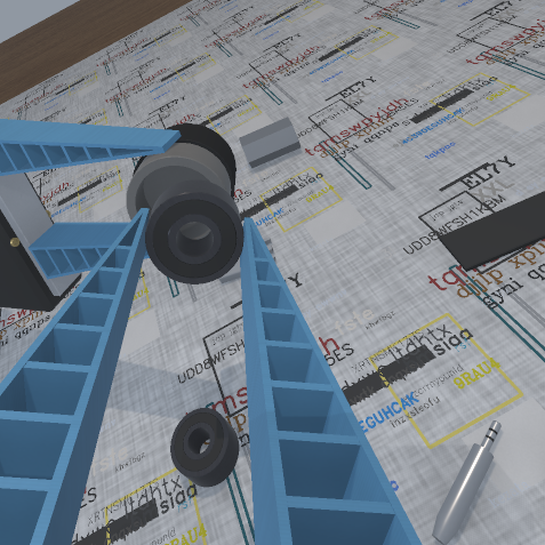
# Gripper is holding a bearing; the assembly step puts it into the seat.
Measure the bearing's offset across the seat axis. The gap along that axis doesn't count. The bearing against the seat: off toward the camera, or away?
toward the camera
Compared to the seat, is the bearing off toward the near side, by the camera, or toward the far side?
Toward the near side, 3 mm.
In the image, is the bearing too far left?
No
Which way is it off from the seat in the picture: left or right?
Right
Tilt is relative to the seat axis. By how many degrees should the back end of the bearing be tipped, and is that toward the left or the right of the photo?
3°, toward the left.
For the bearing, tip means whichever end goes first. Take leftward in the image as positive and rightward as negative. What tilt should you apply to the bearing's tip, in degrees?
-3°
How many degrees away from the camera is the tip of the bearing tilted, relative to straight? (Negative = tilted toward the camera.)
9°
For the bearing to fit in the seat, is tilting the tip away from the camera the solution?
No
